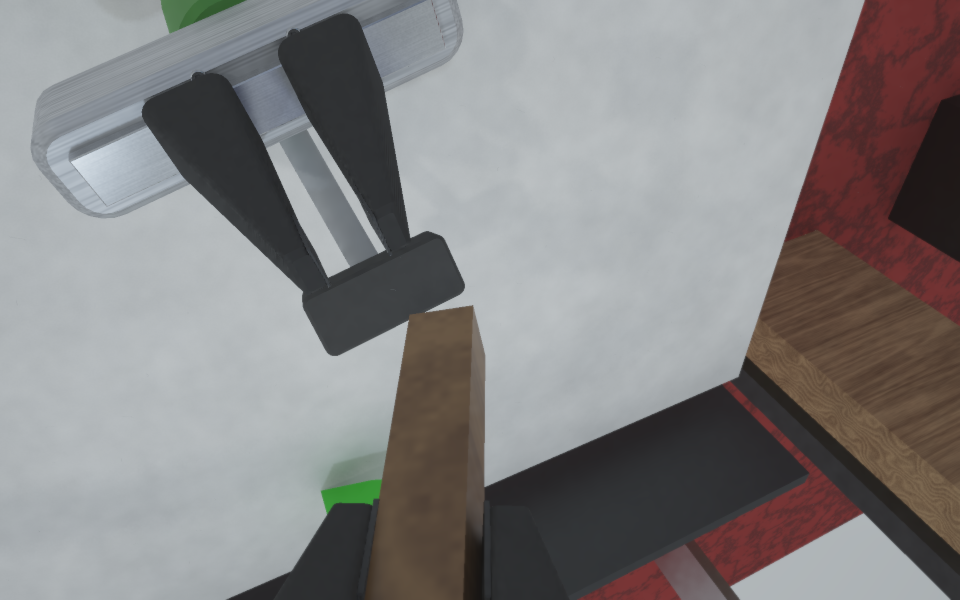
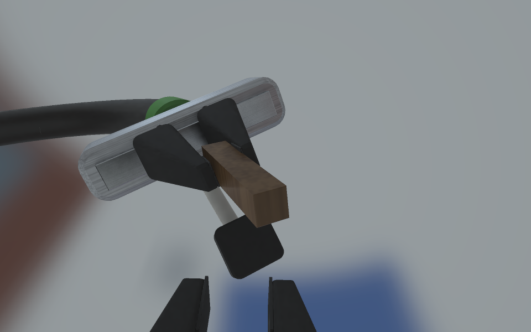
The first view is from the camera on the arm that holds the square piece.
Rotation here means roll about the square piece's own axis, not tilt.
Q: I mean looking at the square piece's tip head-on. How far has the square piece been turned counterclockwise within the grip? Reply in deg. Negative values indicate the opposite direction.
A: -13
